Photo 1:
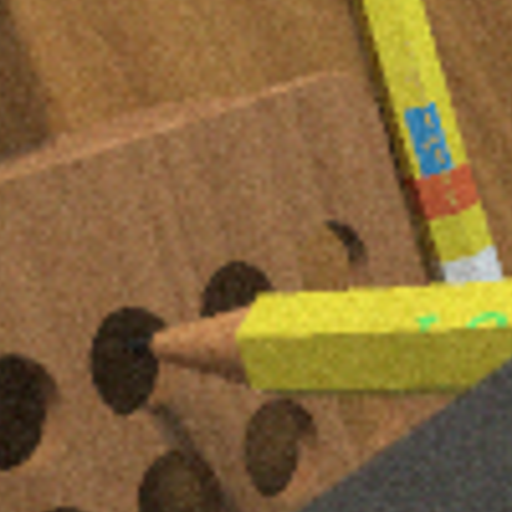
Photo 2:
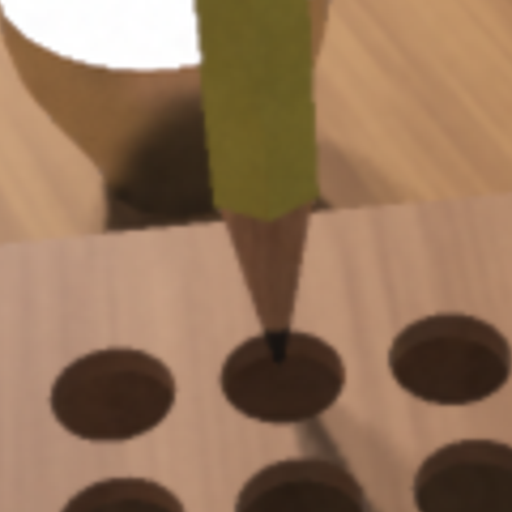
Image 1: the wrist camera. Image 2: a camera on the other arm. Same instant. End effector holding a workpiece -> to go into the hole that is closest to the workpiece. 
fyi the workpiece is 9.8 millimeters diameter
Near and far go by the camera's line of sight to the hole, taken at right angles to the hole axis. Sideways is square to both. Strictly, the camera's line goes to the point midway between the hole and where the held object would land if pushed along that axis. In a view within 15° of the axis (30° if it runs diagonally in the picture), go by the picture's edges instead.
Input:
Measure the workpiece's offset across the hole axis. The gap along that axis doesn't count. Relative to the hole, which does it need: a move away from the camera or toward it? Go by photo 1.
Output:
away
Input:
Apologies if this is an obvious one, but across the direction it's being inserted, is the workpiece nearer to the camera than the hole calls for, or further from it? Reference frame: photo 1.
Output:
nearer
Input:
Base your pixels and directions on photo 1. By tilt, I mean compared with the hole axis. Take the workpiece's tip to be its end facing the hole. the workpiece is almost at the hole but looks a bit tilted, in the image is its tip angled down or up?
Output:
its tip is angled down.
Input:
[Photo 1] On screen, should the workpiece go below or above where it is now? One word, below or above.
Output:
below
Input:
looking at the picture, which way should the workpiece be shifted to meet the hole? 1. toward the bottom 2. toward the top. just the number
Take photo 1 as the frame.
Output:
1
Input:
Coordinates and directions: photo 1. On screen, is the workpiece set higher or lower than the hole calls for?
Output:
higher
